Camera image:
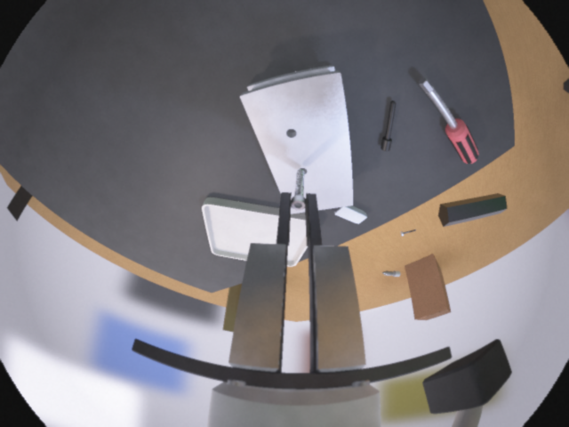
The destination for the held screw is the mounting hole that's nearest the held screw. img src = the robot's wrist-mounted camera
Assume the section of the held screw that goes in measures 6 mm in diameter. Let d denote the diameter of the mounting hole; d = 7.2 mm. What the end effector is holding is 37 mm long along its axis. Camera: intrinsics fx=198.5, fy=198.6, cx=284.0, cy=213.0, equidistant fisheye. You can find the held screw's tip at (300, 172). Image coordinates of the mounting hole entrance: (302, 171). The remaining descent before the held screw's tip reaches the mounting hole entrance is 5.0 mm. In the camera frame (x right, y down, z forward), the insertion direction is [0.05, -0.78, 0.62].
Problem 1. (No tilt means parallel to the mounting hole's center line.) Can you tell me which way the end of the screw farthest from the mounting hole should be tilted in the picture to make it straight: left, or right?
Right
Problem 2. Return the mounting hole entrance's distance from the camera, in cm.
15.7 cm
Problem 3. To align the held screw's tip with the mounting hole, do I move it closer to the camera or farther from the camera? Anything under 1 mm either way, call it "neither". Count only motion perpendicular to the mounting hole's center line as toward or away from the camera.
Farther
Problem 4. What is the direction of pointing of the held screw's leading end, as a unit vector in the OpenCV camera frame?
[0.10, -0.70, 0.71]
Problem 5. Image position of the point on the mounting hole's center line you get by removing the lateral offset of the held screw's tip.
(302, 175)
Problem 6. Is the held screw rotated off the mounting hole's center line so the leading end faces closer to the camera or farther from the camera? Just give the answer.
Farther
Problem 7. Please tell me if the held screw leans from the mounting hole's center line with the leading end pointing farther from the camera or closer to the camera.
Farther
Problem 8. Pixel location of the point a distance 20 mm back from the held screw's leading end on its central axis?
(299, 188)
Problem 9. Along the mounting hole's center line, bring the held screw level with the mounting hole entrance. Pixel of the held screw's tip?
(300, 168)
